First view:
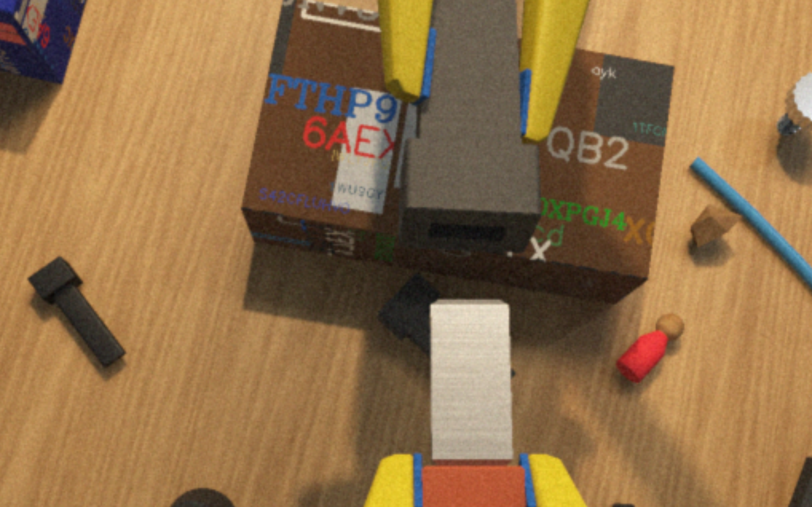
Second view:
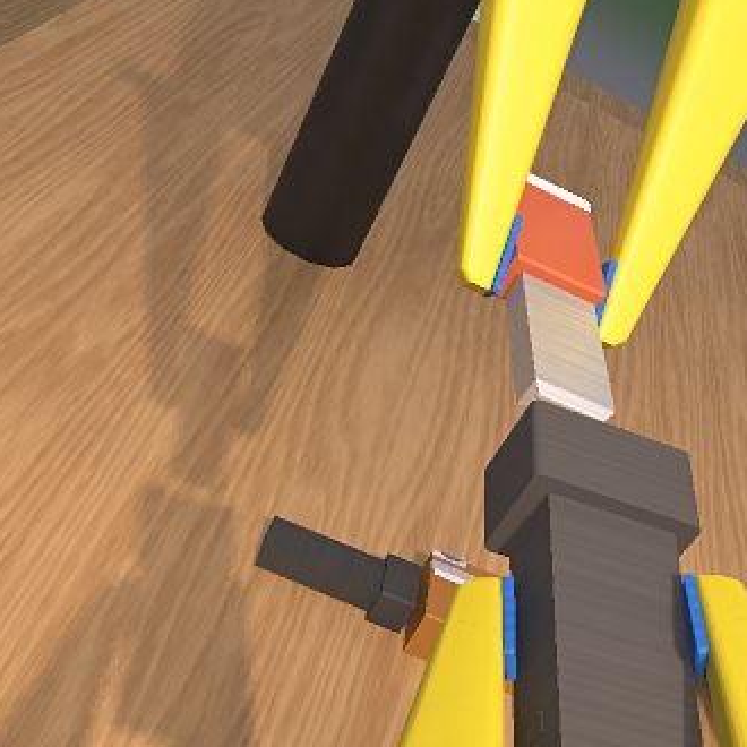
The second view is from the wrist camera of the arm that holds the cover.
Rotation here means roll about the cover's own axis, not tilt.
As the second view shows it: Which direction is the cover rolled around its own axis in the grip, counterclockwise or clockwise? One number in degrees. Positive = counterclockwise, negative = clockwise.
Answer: -27
